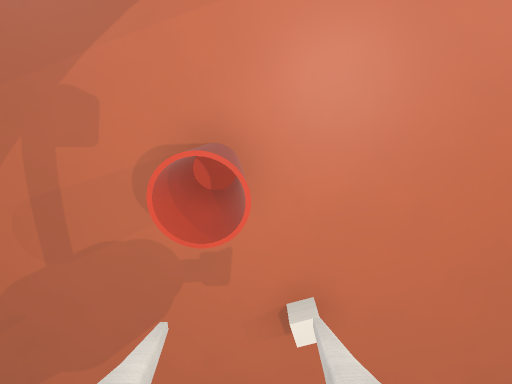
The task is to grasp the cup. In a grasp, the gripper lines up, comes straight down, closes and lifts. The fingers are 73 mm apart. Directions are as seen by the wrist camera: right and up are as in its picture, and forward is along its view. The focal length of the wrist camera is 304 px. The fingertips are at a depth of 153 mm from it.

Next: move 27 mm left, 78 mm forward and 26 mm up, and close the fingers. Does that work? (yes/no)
no
